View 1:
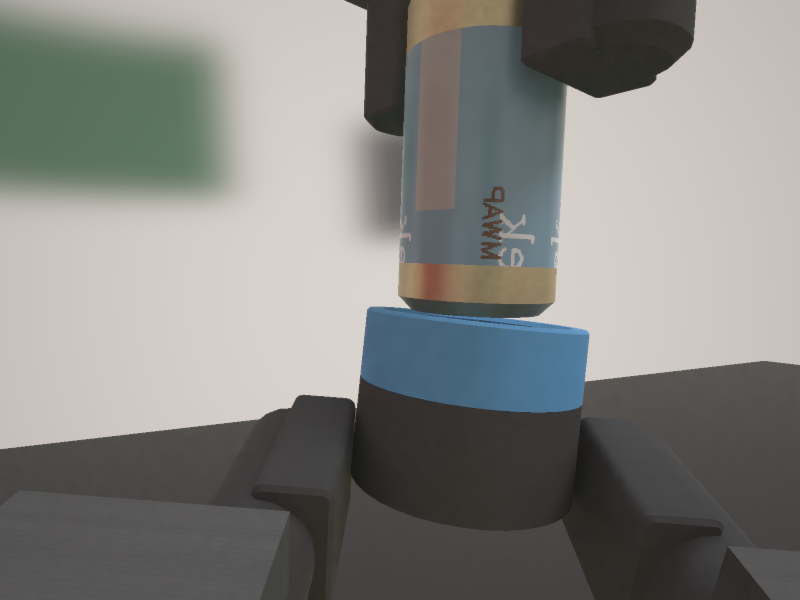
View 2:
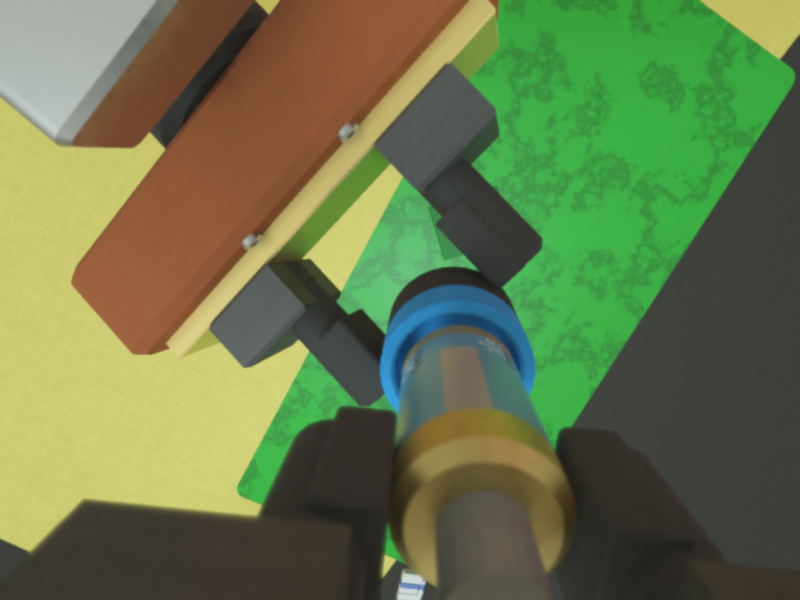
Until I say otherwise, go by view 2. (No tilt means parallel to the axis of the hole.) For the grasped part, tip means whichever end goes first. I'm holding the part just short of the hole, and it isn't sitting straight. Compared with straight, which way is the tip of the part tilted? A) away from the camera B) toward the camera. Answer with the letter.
A
